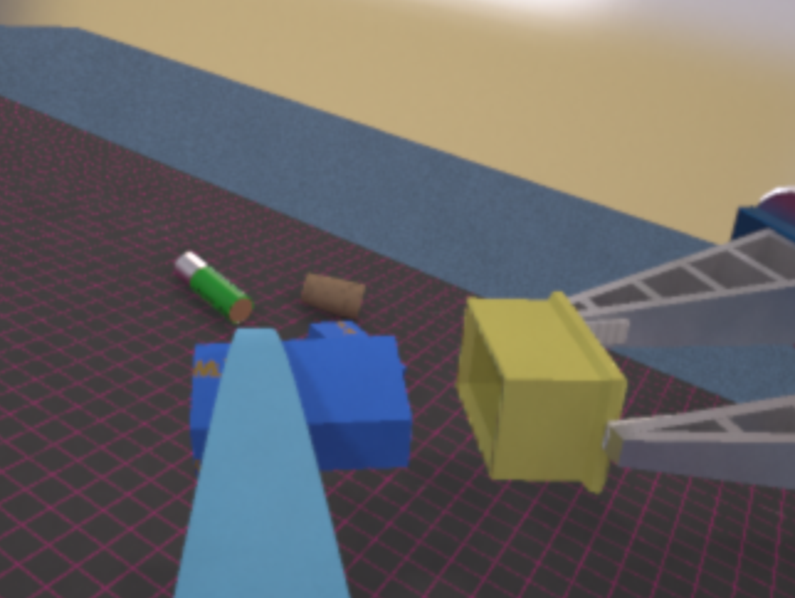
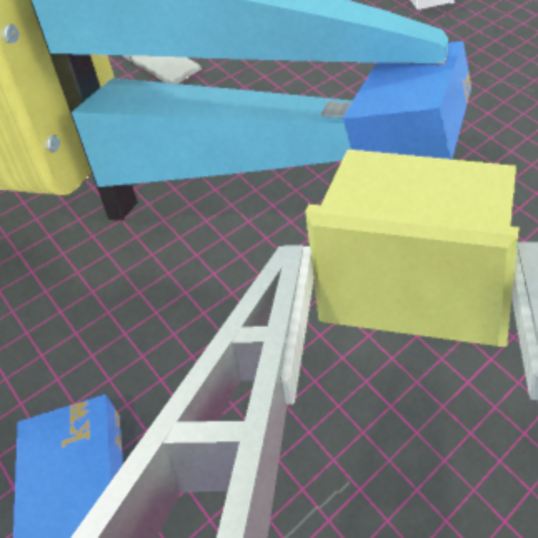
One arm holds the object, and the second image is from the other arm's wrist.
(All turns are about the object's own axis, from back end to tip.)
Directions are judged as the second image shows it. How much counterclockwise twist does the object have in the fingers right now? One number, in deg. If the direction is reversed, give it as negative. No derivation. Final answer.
11

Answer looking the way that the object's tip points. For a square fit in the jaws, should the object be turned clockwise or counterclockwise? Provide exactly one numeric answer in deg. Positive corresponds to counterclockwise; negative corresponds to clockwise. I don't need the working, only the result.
11

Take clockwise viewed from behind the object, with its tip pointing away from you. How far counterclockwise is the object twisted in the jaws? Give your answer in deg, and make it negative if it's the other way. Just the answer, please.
-11

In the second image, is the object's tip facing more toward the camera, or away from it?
Toward

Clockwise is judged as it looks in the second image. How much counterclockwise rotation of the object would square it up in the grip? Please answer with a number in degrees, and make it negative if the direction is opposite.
-11
